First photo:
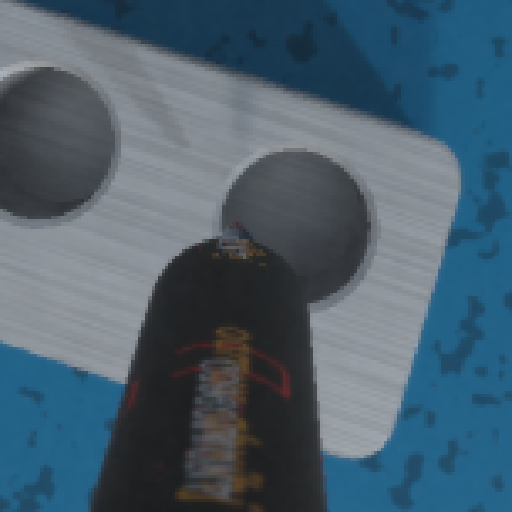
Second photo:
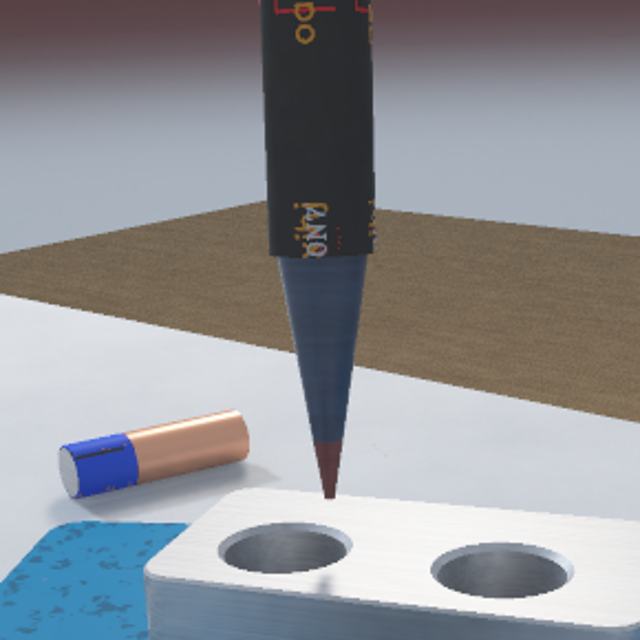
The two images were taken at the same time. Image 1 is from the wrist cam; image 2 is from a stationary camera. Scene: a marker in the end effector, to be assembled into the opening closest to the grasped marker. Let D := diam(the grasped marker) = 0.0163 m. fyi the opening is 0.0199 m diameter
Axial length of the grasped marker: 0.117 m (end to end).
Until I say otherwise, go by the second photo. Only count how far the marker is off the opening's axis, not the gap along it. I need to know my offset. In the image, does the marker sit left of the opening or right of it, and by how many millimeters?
Right of it, 8 mm

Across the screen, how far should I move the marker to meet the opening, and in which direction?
8 mm to the left

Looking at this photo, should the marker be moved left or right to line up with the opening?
It should be moved left.

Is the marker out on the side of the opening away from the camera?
No

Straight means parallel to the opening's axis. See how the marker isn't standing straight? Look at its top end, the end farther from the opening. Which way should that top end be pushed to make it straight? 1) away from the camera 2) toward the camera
2

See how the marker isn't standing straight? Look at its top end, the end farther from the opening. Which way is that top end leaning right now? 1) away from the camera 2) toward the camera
1
